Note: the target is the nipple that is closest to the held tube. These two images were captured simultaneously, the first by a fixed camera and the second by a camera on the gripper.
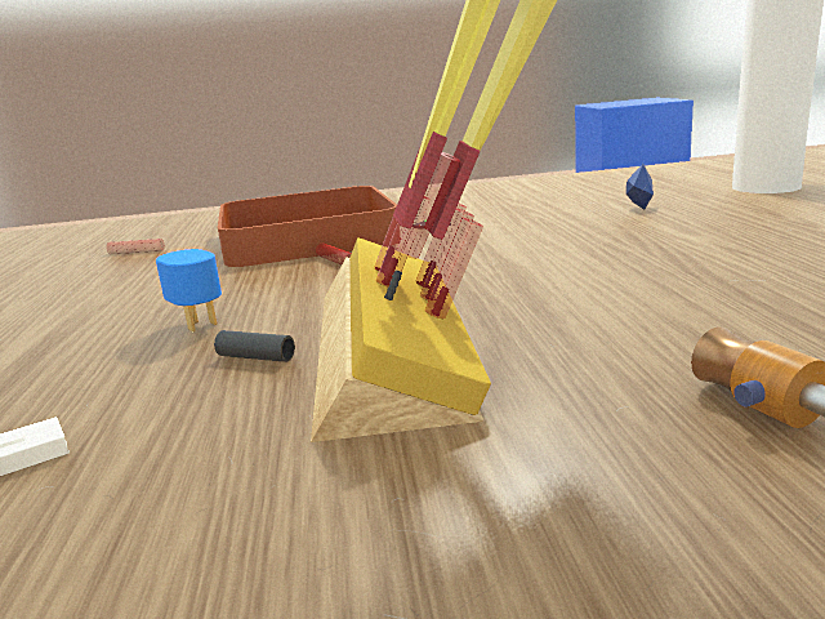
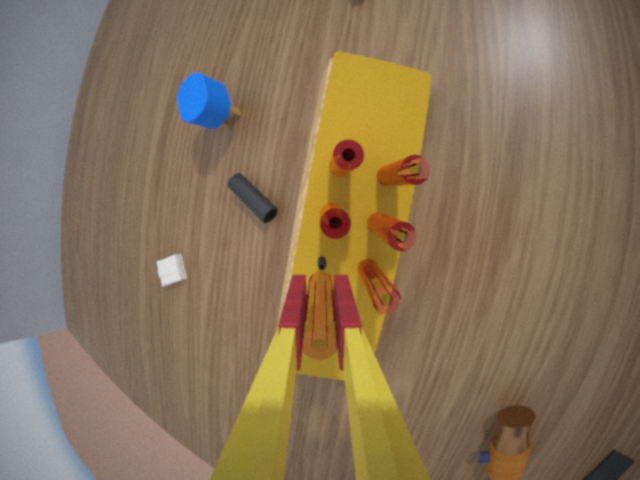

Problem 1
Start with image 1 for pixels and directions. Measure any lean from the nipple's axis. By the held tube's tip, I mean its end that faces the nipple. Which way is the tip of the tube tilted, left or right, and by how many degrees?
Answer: Left, 2 degrees

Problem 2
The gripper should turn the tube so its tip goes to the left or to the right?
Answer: So the tip goes to the right.

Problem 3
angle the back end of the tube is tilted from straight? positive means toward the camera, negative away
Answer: +6°

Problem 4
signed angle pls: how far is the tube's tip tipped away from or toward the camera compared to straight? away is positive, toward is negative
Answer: +6°

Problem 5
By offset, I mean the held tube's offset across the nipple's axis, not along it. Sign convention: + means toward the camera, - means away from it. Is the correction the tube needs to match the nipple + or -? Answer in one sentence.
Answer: The correction is -.

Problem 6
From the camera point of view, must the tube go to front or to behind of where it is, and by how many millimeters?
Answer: To behind, 4 mm

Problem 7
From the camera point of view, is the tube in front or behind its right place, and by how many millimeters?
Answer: In front, 4 mm

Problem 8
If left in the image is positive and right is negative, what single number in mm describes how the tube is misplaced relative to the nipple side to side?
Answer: -1 mm
